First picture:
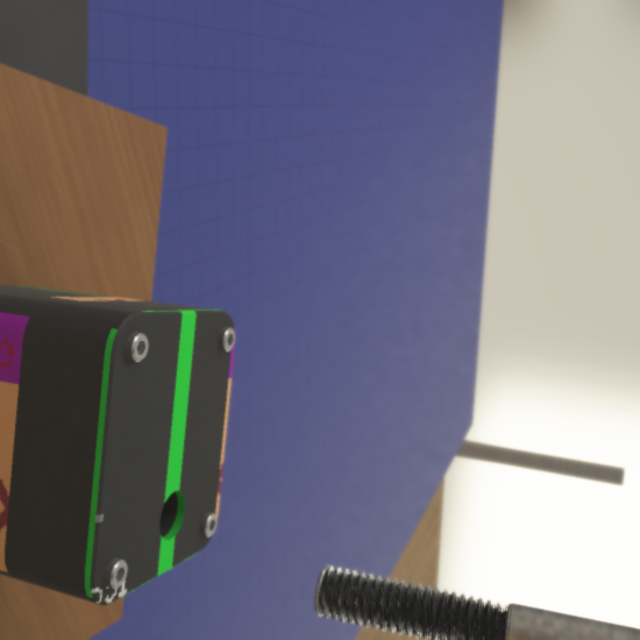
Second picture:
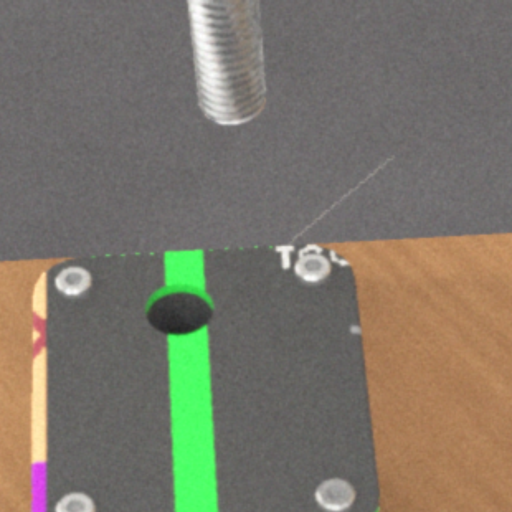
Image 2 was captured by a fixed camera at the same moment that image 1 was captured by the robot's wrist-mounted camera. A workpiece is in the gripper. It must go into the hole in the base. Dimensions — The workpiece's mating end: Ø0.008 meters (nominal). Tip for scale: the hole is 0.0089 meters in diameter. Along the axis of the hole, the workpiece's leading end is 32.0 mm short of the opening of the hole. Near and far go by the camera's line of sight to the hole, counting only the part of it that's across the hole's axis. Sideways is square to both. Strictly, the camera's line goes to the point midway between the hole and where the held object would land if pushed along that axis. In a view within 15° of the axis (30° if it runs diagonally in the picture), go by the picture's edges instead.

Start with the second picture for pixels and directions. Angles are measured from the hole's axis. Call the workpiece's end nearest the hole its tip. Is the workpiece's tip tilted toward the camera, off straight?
No.

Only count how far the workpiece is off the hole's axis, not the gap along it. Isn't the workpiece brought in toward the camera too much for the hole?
No

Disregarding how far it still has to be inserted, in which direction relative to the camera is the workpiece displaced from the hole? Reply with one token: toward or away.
away
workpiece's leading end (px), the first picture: (322, 590)
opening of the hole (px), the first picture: (172, 515)
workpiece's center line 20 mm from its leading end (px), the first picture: (450, 617)
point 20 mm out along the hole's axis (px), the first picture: (273, 539)
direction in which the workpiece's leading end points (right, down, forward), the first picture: [-0.93, -0.08, 0.35]
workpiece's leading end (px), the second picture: (232, 102)
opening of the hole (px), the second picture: (179, 309)
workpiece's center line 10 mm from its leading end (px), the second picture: (226, 37)
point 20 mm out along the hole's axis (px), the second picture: (171, 199)
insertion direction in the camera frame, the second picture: [0.03, 0.54, 0.84]
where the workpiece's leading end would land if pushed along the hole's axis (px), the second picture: (238, 287)
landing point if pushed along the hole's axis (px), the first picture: (147, 544)

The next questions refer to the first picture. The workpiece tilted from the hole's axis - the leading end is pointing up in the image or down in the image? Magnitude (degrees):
2° down
